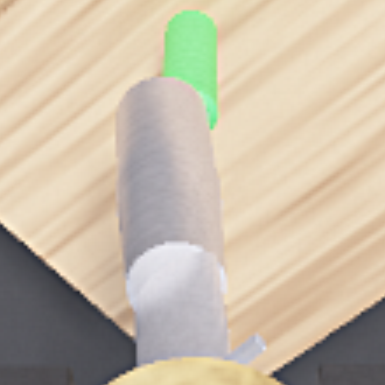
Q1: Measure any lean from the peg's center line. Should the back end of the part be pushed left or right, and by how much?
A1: Left, 4°

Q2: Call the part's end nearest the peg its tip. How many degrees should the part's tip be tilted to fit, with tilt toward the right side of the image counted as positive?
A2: 4°

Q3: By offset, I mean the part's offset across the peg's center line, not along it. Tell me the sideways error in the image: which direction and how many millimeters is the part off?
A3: Left, 3.5 mm

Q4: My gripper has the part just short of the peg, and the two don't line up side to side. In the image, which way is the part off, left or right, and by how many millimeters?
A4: Left, 3.5 mm

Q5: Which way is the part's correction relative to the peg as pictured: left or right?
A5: Right

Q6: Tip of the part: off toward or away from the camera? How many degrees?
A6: Away, 4°

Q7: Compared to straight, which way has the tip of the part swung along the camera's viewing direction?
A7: Away from the camera
